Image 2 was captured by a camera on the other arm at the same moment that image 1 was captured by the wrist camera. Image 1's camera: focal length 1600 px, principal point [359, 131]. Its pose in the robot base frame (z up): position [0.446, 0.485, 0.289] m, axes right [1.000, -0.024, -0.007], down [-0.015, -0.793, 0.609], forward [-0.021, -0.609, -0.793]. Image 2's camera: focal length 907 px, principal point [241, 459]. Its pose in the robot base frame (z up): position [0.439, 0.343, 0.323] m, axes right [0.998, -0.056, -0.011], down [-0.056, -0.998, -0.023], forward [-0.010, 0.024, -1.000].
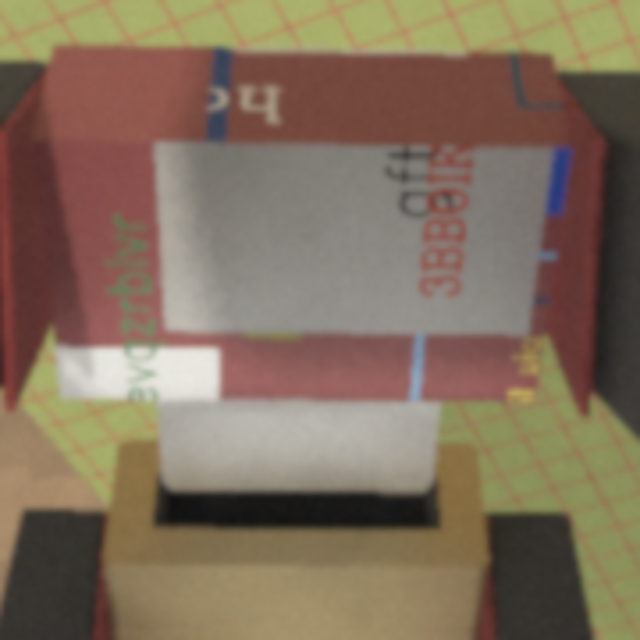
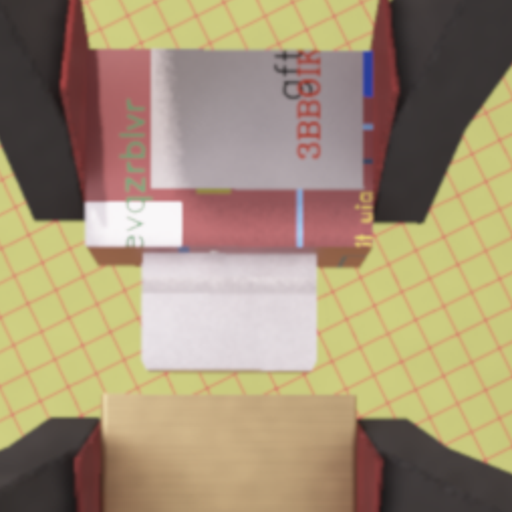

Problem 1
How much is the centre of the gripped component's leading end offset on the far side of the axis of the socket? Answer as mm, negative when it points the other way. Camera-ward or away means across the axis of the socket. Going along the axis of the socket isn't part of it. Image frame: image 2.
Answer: 0.0

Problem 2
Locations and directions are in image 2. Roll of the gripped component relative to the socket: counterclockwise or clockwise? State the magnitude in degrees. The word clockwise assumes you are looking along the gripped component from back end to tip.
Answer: 0.0°

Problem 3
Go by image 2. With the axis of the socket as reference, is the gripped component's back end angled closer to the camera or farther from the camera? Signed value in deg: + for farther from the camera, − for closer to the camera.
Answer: 0.0

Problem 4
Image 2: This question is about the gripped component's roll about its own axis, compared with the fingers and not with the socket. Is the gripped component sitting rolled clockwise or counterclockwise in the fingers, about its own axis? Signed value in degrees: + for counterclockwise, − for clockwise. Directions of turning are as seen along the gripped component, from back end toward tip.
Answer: 0.0

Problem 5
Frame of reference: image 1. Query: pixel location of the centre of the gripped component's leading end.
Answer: [298, 473]

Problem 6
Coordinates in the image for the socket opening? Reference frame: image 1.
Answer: [297, 501]

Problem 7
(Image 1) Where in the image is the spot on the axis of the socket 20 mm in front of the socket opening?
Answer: [299, 363]

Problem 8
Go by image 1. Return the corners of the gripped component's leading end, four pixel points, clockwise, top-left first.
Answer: [173, 455], [422, 457], [424, 491], [169, 489]

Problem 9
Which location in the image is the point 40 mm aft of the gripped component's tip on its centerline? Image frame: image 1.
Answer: [302, 163]

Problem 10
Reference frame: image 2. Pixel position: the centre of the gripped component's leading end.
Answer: [229, 371]

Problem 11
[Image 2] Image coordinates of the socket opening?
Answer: [229, 399]

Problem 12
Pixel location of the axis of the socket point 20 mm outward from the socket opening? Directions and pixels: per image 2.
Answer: [229, 270]

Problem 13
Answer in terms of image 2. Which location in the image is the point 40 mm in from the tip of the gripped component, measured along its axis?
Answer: [229, 115]

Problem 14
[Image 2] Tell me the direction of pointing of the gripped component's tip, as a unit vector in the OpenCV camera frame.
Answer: [0.00, 1.00, -0.02]

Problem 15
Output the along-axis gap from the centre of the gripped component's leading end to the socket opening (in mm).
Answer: 4.3 mm

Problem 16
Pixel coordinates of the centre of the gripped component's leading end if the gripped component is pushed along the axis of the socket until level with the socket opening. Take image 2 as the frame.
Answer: [229, 399]

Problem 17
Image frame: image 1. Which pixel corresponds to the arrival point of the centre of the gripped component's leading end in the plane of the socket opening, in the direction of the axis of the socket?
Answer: [297, 501]
